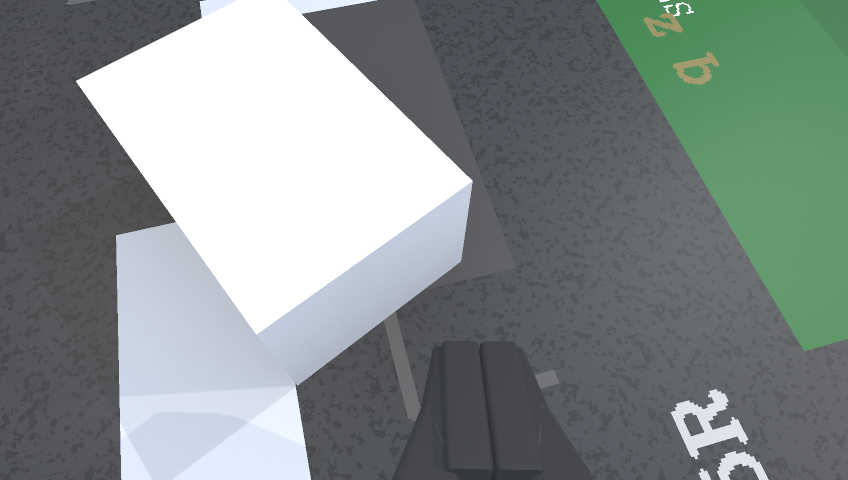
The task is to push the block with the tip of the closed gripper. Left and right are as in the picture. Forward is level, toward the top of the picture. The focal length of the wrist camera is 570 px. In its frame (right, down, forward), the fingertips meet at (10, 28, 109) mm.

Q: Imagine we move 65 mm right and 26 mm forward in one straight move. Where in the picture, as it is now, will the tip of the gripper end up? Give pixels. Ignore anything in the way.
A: (774, 261)

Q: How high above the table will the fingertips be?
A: 33 mm

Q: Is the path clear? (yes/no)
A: yes

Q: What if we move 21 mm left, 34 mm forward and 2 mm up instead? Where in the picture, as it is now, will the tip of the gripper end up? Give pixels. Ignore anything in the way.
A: (370, 224)

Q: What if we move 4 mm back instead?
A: (476, 408)

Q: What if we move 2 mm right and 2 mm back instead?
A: (488, 393)

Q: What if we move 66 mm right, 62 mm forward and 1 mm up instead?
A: (739, 123)
